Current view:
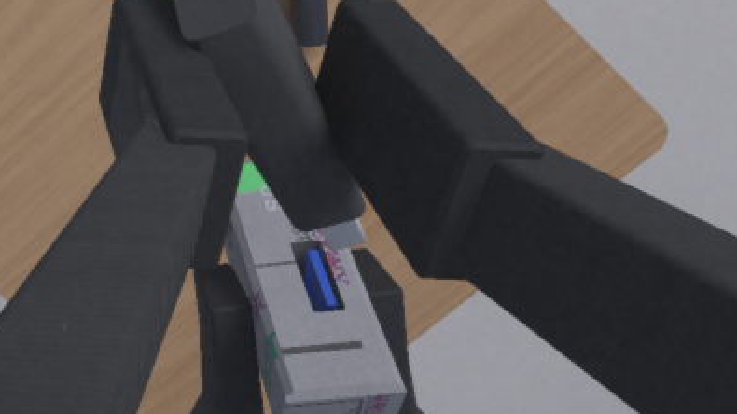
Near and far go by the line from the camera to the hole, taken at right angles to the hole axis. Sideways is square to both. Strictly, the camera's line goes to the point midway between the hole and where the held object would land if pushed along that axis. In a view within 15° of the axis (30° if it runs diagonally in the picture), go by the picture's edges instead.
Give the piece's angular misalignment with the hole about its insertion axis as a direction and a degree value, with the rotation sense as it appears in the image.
clockwise 2.4 deg
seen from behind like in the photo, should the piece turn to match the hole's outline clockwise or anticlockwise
anticlockwise
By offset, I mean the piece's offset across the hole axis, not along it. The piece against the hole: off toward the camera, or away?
toward the camera
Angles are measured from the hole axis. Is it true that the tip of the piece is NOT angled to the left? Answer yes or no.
yes
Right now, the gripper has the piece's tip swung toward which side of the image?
Right
